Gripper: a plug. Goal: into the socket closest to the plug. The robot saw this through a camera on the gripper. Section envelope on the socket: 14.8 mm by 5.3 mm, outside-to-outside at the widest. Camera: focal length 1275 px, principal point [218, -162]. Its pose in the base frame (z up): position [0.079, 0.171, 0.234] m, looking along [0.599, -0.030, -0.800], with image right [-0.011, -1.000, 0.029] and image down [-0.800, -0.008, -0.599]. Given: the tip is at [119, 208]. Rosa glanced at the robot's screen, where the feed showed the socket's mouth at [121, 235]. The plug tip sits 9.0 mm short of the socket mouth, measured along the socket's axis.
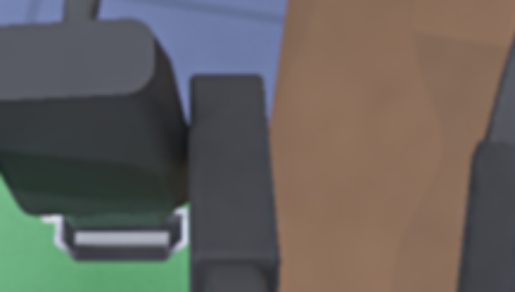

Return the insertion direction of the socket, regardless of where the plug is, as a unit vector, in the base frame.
[0.00, 0.00, -1.00]
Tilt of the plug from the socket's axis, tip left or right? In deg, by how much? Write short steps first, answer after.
Tip at [119, 208]
30 mm back along its center line: [71, 93]
If it were straight, that would be at [108, 94]
The difference has a component of 36.7 px left
At about 10.43 px/mm, that's 36.7 / 10.43 = 3.5 mm
Its top leans asin(3.5 / 30) = 7° that way, so its tip points right
Answer: 7 degrees right
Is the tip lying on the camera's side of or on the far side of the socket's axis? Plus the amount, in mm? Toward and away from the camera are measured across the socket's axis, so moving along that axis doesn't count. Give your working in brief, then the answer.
Tip at [119, 208], socket at [121, 235]
Gap along the axis ≈ 9.0 mm
Pushed straight in, it lands at [121, 235]
Its miss has a component of 0.5 px towards the camera
Scale that way ≈ 8.13 px/mm
Offset = 0.5 / 8.13 = 0.1 mm
Answer: 0.1 mm to the camera's side
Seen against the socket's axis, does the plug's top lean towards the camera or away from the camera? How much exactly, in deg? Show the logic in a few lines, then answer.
Tip at [119, 208]
30 mm back along its center line: [71, 93]
If it were straight, that would be at [108, 94]
The difference has a component of 5.3 px away from the camera
At about 9.49 px/mm, that's 5.3 / 9.49 = 0.6 mm
Its top leans asin(0.6 / 30) = 1° that way, so its tip points towards the camera
Answer: 1 degree away
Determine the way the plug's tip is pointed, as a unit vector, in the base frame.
[0.00, -0.12, -0.99]
